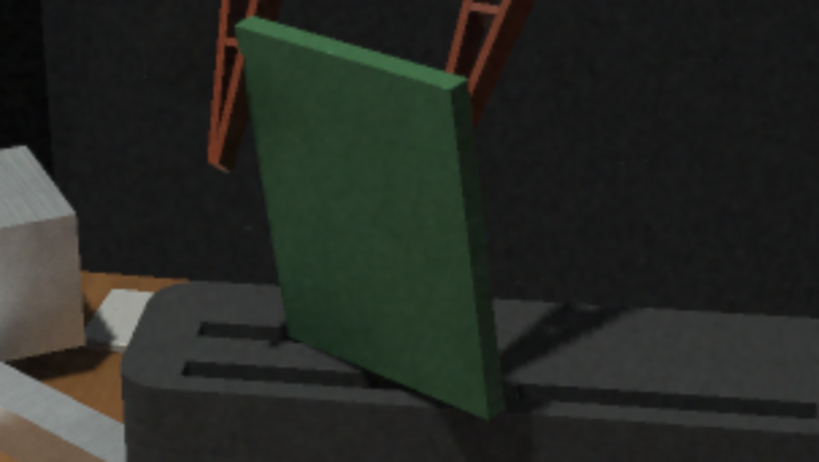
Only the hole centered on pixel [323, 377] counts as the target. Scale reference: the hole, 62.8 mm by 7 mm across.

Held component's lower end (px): (392, 372)
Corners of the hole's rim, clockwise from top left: (187, 359), (468, 378), (465, 394), (180, 375)
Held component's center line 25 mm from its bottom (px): (378, 273)
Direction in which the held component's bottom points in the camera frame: [0.17, 0.79, 0.59]
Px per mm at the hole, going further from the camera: 2.3
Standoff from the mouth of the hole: 2.3 mm
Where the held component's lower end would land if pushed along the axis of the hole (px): (392, 381)

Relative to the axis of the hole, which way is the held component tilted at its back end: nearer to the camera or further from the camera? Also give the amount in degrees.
3 deg nearer

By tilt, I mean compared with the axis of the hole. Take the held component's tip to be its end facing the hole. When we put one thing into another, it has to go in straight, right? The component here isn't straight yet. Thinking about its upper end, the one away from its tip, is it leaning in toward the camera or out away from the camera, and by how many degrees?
In toward the camera, 3 degrees.

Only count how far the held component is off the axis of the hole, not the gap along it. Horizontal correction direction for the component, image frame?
left

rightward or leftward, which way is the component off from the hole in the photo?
rightward

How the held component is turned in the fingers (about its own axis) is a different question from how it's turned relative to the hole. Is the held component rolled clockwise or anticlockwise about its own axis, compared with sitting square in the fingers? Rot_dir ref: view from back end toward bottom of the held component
Clockwise

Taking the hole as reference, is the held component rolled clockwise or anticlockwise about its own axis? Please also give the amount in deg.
37 deg clockwise

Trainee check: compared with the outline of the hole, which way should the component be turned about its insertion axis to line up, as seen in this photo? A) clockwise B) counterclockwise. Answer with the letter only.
B

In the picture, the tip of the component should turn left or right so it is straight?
left

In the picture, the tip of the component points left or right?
right
